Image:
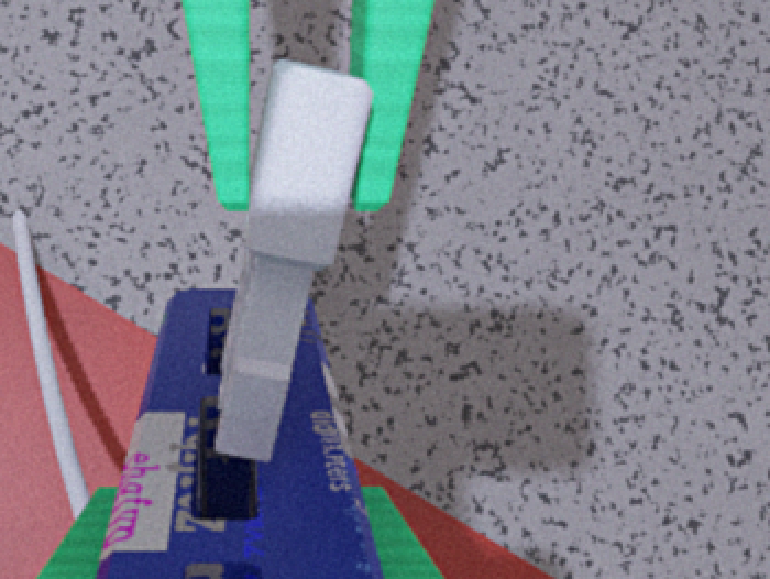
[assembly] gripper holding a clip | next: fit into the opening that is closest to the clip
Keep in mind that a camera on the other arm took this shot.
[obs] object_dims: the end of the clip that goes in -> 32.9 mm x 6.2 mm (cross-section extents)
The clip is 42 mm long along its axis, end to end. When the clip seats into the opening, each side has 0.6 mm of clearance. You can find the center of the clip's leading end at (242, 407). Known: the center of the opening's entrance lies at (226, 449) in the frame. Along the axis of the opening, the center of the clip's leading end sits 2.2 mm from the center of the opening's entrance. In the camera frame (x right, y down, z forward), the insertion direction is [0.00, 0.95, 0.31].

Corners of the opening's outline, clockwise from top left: (200, 396), (255, 396), (260, 520), (187, 520)
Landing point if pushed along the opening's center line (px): (242, 423)
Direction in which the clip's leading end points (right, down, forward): [-0.20, 0.94, 0.28]
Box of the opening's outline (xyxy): [187, 396, 260, 520]
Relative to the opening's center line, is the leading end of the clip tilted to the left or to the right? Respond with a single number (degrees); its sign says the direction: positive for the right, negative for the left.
-12
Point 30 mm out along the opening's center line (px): (225, 195)
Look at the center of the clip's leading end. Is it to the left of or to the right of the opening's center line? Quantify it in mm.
Right, 2.0 mm
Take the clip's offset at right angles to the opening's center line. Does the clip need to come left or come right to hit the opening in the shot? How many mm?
Left, 2.0 mm
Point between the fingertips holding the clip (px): (299, 198)
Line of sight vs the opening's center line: 65°
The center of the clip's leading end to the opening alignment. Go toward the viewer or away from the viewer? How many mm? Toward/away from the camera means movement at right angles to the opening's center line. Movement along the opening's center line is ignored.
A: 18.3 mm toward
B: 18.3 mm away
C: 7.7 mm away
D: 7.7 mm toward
D
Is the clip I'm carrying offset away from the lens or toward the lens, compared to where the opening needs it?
It's offset away from the lens.
